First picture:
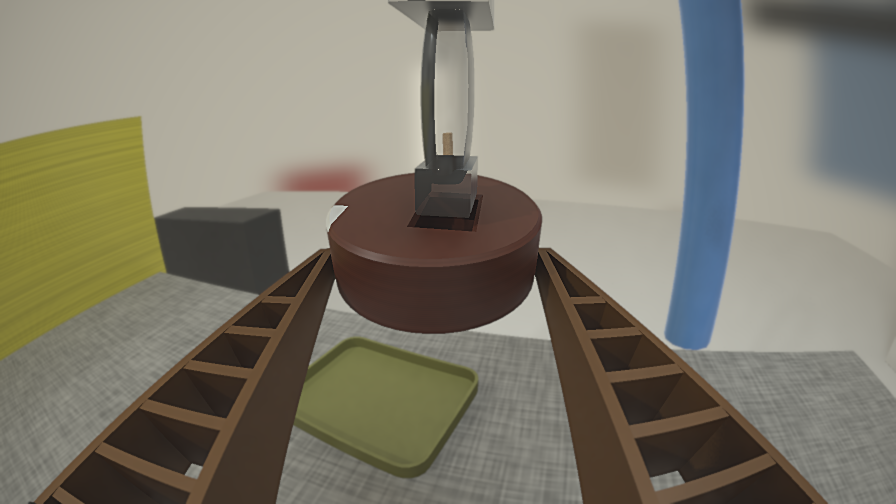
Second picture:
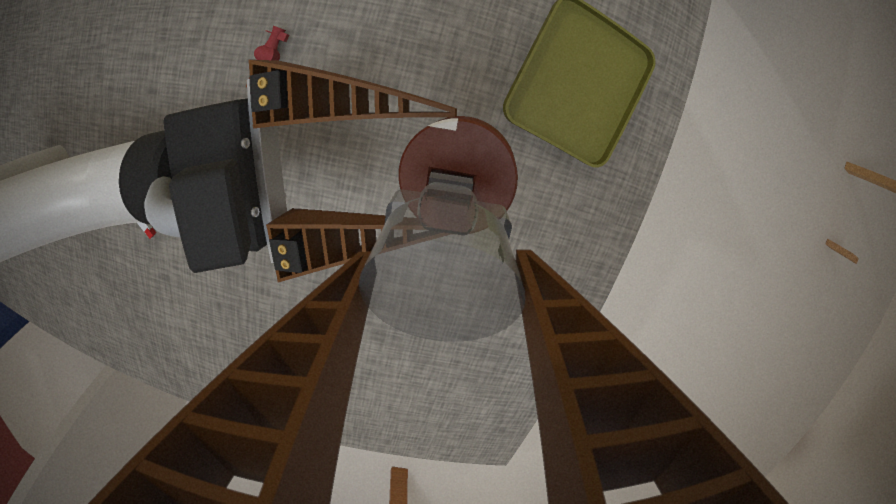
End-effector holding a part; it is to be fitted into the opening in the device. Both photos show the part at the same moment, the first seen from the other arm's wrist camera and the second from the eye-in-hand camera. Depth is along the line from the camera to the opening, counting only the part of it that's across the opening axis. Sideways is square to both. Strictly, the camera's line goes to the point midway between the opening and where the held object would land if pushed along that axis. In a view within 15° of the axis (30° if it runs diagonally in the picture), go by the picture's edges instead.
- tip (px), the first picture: (448,204)
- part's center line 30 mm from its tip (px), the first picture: (450,59)

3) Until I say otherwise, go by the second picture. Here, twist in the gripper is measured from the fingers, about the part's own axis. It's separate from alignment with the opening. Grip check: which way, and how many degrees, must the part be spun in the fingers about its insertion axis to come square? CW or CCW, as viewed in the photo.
CCW 10°
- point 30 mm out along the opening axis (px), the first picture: (448,63)
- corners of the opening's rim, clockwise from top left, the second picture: (430,169), (473,177), (468,204), (426,196)
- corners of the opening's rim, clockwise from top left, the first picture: (429,193), (478,196), (471,229), (412,225)
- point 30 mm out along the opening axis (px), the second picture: (437,211)

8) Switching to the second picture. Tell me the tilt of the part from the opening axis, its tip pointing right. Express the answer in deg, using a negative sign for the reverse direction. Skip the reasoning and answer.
-6

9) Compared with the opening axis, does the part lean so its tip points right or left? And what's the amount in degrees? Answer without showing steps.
left, 6 degrees
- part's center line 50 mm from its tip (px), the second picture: (446,237)
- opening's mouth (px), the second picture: (449,187)
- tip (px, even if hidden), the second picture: (449,187)
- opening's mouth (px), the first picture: (448,209)
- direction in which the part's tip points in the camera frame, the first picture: [-0.01, 0.91, 0.41]
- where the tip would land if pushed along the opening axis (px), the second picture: (449,187)
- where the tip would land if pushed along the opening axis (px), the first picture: (448,209)
